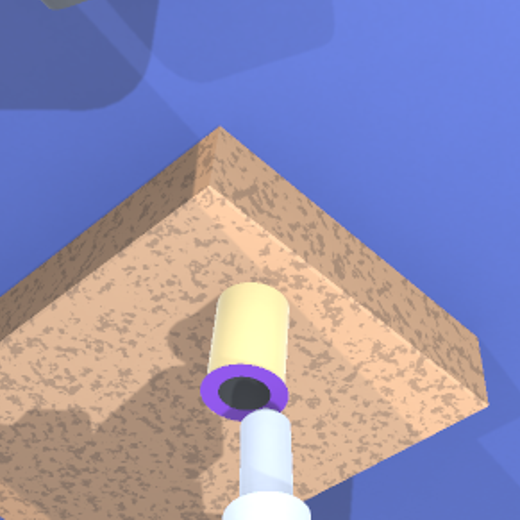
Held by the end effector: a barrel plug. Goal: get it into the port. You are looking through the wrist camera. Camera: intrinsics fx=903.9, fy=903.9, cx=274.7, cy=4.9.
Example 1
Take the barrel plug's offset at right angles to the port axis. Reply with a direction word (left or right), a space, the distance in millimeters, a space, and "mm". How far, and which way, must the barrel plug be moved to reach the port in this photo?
left 2.6 mm
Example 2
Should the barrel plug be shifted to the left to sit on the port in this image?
Yes
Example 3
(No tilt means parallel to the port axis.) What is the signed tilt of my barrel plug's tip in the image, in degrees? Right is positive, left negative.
-4.7°
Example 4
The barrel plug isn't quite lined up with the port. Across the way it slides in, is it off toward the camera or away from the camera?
away
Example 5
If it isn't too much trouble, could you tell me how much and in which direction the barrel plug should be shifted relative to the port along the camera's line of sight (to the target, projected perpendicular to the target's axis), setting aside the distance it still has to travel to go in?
1.7 mm toward the camera
